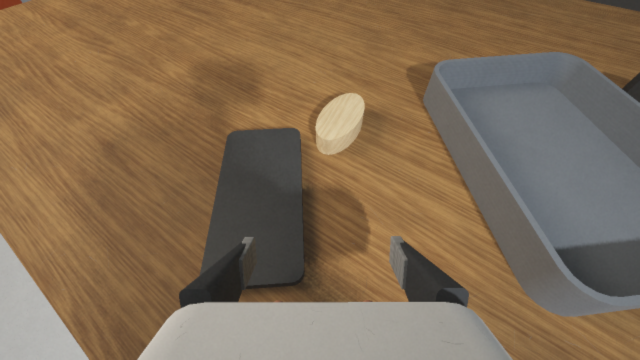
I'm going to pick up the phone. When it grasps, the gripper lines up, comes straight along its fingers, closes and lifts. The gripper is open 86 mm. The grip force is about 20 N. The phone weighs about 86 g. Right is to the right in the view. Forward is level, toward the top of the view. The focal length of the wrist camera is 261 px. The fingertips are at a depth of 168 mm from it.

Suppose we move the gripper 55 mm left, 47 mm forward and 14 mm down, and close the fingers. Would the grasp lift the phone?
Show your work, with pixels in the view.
Open fingertips: (199, 199) and (306, 198)
Their height above the table: 22 mm
Way in: clear.
Between the pads: nothing. They close 8 mm to the side of it.
Answer: No.

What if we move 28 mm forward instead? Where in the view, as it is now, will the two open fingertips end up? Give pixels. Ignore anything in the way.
(261, 211) and (383, 210)

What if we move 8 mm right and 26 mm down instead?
(275, 262) and (393, 262)

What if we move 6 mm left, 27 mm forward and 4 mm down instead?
(253, 215) and (373, 214)

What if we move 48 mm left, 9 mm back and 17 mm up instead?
(165, 255) and (314, 254)
